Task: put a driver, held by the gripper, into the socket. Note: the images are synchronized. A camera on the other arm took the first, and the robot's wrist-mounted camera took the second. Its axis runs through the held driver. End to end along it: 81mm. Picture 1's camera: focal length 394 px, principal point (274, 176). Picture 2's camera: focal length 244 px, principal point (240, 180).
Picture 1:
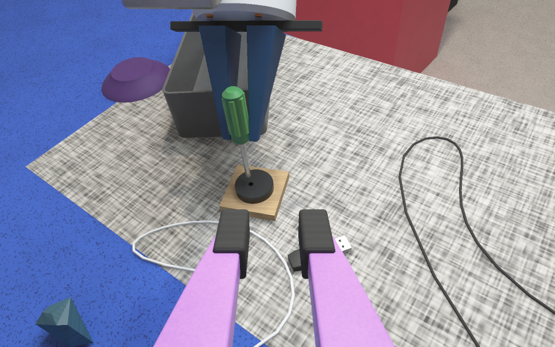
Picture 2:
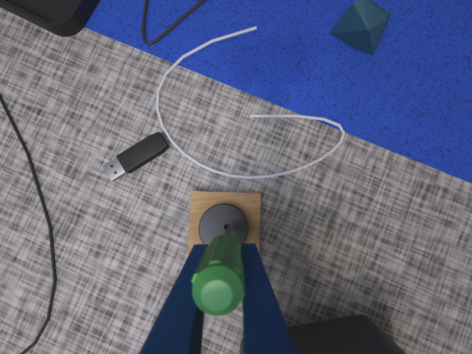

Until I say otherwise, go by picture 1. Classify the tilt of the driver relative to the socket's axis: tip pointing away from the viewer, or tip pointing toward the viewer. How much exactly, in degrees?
6 degrees toward

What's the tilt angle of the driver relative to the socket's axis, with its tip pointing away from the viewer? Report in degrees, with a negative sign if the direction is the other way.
-6

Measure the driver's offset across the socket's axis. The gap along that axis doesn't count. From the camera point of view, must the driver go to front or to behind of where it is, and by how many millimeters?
To front, 1.9 mm

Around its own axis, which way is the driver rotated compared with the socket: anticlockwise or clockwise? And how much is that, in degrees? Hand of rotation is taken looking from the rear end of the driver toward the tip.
Can't tell exactly from this view: probably between 7 degrees clockwise and 28 degrees anticlockwise. I'd look again from closer, or from another side.
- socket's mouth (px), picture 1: (250, 184)
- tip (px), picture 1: (248, 176)
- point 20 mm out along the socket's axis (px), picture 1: (247, 167)
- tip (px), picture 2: (228, 230)
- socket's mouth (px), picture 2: (227, 227)
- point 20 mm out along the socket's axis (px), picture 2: (224, 230)
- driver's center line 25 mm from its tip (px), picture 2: (226, 241)
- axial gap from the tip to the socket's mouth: 0.0078 m
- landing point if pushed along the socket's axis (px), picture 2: (229, 229)
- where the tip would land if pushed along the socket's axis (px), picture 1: (249, 182)
